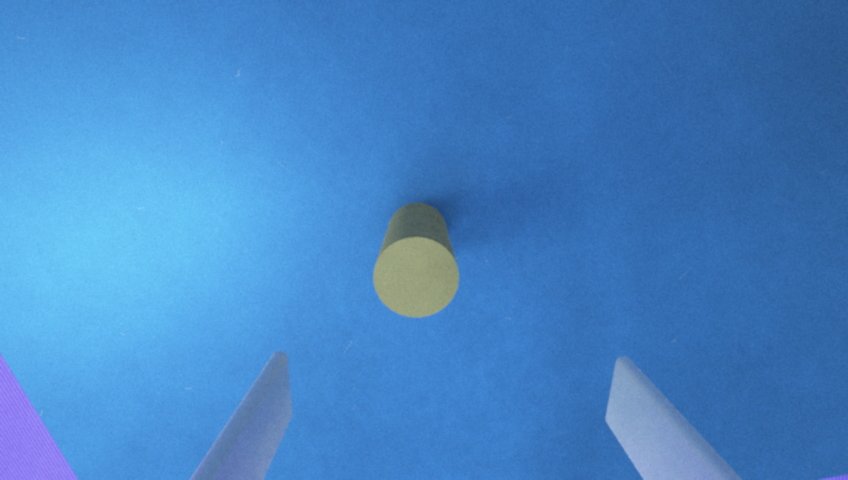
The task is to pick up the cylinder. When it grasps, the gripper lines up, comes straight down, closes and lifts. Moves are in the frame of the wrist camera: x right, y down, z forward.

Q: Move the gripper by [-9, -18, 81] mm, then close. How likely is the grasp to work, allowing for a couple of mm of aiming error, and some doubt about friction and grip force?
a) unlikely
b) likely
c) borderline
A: c

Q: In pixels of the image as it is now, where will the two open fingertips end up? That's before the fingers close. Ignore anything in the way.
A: [330, 282] and [509, 286]
